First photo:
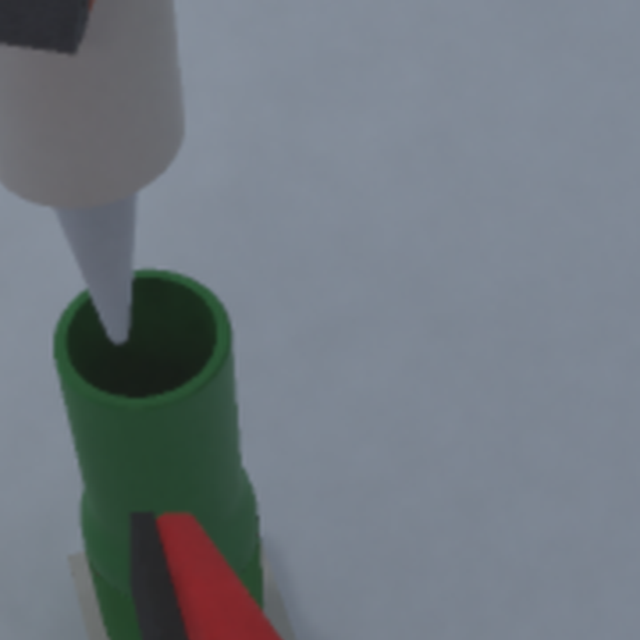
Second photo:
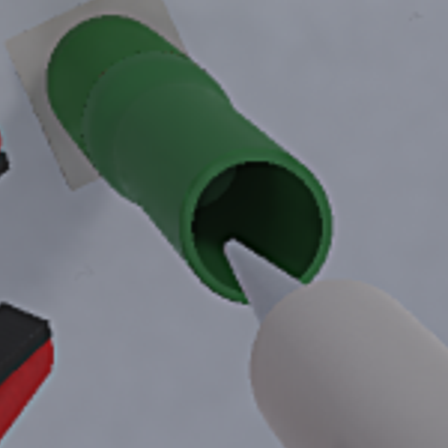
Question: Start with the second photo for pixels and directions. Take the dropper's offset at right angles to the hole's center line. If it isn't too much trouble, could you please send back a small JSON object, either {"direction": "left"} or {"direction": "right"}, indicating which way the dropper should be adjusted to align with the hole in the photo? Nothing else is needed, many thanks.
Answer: {"direction": "right"}
